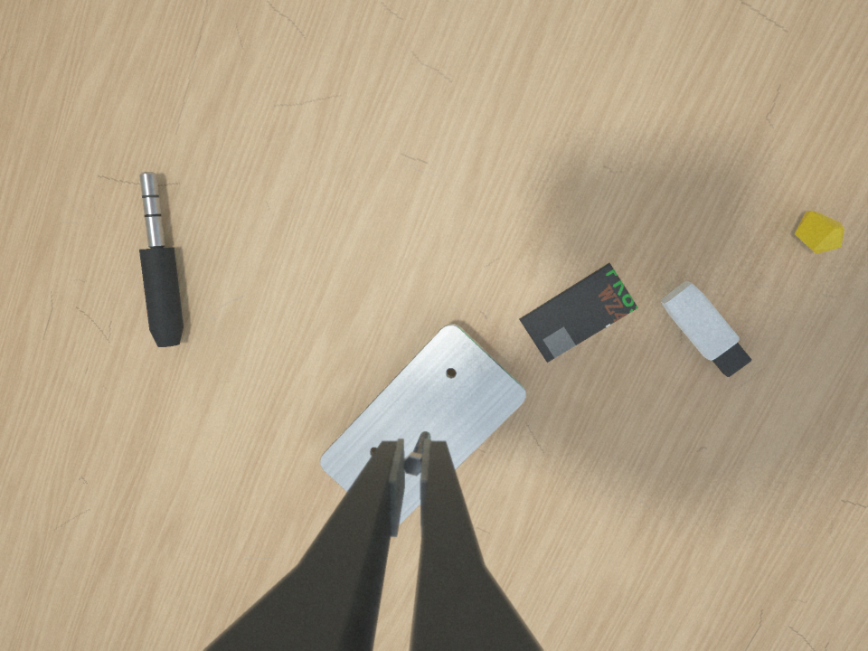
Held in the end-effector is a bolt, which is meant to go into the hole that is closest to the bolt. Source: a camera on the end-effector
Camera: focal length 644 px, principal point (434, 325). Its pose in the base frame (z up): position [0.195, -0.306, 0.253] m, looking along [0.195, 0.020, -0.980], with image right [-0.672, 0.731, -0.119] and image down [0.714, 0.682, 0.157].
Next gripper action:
It's lined up and straight, so guide it straight in.
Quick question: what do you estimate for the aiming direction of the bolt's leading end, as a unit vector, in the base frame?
[0.00, 0.00, -1.00]
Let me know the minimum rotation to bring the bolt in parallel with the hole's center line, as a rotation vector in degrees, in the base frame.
[0, 0, 0]
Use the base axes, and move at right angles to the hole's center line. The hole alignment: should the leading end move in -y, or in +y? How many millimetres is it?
0 mm
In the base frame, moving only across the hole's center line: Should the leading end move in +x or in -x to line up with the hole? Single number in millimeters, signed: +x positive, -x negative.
0
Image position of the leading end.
(425, 436)
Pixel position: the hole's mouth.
(450, 373)
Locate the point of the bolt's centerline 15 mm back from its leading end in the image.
(417, 455)
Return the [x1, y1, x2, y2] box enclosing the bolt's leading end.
[420, 430, 431, 441]
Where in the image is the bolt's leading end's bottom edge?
(425, 441)
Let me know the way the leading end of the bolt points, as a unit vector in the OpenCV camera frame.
[0.12, -0.16, 0.98]
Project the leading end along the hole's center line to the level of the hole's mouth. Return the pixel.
(451, 373)
